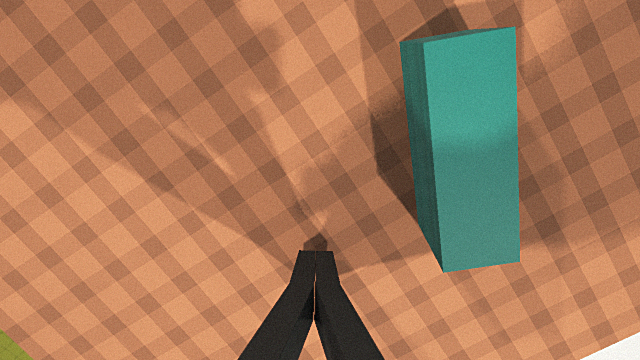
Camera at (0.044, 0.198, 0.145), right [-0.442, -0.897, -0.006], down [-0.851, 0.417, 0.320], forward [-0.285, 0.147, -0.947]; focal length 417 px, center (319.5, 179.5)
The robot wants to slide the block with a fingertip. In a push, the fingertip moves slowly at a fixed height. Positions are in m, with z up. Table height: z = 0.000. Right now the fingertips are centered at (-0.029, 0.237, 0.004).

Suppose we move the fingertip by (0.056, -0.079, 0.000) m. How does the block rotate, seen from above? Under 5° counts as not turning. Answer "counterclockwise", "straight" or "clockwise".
clockwise

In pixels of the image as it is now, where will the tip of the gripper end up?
(458, 33)

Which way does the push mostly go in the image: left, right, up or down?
up

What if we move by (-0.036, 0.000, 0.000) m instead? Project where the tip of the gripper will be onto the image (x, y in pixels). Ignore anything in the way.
(354, 336)
